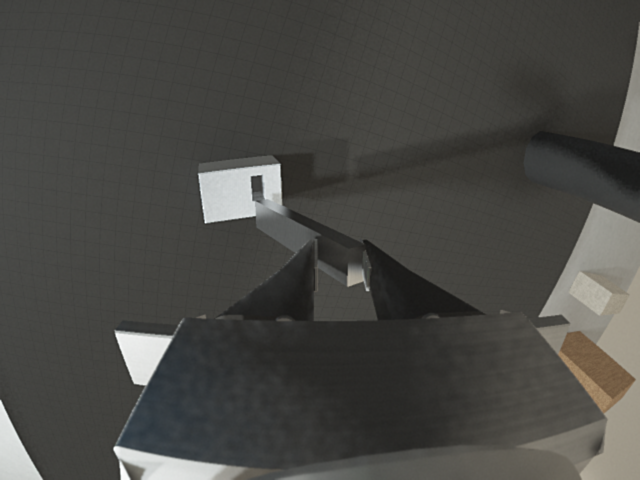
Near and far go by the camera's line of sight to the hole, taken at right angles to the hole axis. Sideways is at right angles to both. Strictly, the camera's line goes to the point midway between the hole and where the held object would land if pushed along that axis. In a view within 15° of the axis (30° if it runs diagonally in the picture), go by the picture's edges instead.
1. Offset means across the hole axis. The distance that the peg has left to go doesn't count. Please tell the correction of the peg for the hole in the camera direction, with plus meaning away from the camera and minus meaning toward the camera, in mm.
-12.1 mm
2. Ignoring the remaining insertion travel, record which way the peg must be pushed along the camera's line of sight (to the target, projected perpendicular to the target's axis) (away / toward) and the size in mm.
Toward, 12.1 mm
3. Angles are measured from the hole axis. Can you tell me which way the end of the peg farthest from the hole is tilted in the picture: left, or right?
Right
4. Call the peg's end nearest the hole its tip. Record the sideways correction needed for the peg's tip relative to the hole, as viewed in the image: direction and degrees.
Right, 16°
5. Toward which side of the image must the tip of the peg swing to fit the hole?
Right
